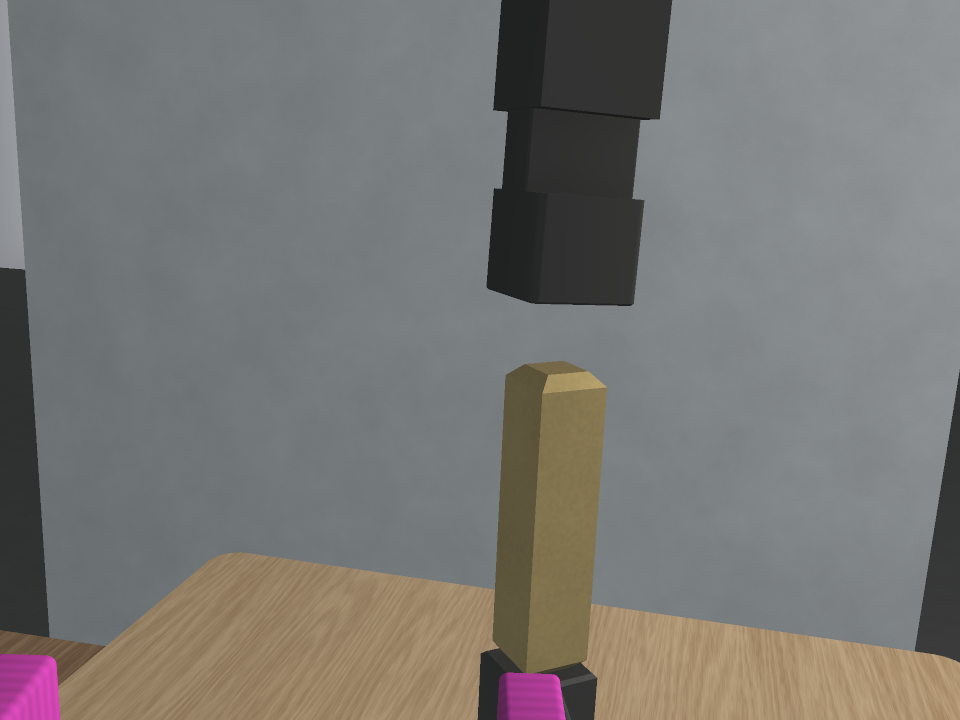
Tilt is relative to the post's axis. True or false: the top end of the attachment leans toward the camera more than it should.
False
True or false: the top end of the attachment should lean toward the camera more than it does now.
True
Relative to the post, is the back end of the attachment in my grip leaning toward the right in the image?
Yes
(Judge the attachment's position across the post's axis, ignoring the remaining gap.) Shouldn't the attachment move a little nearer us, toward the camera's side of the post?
Yes
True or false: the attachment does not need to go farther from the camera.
True
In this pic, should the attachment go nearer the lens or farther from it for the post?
Nearer
